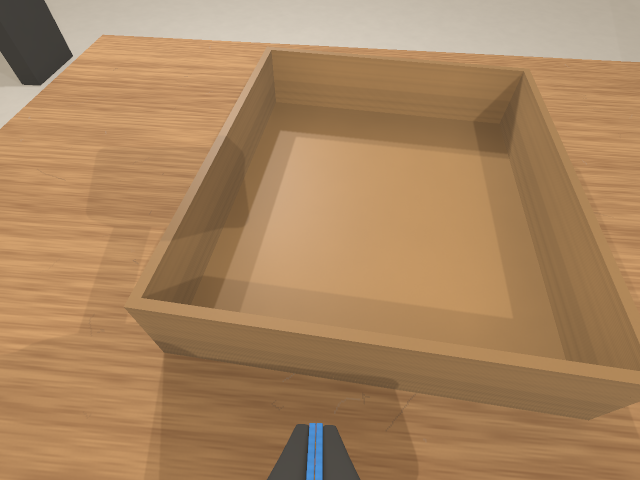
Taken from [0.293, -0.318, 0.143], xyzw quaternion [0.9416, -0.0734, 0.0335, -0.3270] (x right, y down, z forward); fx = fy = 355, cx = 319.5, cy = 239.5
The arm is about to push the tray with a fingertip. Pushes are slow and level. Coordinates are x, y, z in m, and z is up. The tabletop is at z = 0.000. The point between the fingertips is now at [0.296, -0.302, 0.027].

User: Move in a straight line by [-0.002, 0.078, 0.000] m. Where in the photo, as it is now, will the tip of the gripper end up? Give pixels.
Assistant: [283, 238]

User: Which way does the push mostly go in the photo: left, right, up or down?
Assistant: up

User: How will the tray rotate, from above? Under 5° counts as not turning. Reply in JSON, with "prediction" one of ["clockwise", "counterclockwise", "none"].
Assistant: {"prediction": "clockwise"}

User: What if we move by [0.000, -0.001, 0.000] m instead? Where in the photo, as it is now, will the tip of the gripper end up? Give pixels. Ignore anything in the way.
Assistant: [315, 451]

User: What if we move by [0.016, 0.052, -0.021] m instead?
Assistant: [333, 310]

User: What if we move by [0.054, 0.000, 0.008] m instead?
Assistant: [504, 408]

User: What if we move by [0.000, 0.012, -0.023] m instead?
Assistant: [309, 419]

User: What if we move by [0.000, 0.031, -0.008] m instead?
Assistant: [301, 351]

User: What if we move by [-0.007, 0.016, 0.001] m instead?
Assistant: [284, 392]

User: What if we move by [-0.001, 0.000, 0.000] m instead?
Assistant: [311, 449]
